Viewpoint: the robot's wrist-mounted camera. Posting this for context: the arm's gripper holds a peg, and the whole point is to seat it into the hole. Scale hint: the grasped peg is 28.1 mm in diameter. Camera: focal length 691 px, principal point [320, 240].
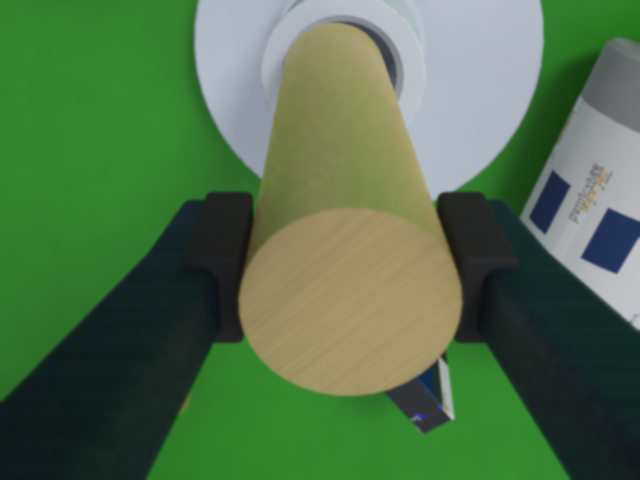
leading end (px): [333, 75]
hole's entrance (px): [342, 78]
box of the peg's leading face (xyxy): [283, 23, 384, 123]
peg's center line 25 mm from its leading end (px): [335, 101]
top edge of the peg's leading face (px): [334, 22]
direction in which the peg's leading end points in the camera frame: [0.00, -0.46, 0.89]
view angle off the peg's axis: 14 degrees
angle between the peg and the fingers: 0 degrees
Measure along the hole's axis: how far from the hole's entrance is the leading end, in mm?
Unclear when looking along the axis: about 0 to 18 mm. A look from the side would settle it.
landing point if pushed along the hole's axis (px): [335, 68]
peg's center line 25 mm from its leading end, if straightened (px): [326, 100]
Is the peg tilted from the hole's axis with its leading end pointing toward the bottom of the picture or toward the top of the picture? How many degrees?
0 degrees
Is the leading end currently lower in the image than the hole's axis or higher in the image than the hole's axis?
higher
